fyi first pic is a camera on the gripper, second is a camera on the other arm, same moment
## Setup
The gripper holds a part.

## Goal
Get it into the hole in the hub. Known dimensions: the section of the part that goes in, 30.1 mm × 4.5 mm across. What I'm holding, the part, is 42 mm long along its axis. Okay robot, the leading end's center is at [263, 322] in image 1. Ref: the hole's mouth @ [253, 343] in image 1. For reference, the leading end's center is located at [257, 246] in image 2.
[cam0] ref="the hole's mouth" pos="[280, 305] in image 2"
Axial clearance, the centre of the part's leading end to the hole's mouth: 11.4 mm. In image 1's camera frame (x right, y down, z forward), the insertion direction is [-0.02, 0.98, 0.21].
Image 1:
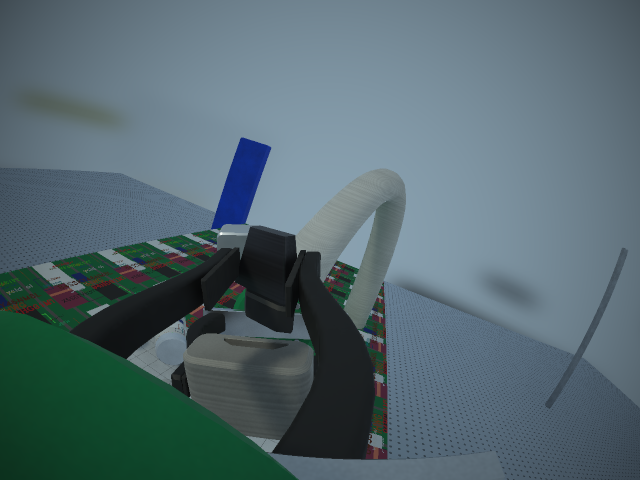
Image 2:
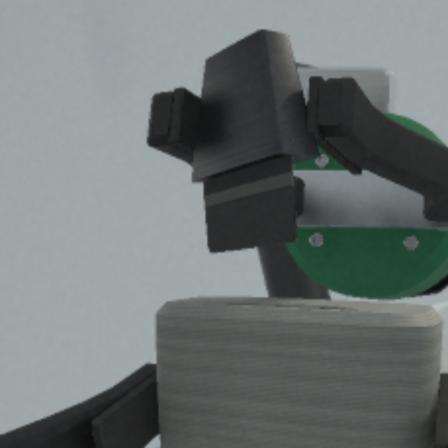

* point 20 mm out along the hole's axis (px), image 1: [251, 304]
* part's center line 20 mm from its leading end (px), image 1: [267, 280]
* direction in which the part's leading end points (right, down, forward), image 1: [-0.14, 0.97, 0.21]
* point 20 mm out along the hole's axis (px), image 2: [283, 203]
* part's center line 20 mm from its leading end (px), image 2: [250, 148]
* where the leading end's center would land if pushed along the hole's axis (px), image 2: [256, 304]
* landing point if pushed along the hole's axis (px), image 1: [264, 344]
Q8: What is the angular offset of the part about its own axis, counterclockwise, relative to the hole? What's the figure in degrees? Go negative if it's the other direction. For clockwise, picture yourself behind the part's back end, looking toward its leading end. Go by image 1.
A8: -30.9
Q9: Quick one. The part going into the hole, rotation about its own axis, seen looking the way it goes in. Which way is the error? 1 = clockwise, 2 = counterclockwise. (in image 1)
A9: 1
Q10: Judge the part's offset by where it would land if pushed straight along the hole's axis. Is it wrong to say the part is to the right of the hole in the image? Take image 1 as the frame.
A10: No
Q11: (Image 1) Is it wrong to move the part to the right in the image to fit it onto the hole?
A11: Yes
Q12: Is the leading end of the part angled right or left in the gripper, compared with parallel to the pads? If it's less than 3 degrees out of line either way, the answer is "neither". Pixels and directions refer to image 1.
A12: left
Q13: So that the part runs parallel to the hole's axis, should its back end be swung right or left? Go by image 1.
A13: left
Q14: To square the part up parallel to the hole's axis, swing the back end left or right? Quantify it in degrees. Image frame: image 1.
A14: left, 6.4 degrees
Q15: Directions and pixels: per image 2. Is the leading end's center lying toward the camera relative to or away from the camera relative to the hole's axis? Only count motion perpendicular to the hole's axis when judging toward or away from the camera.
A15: away
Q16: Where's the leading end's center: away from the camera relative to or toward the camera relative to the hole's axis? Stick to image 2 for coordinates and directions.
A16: away
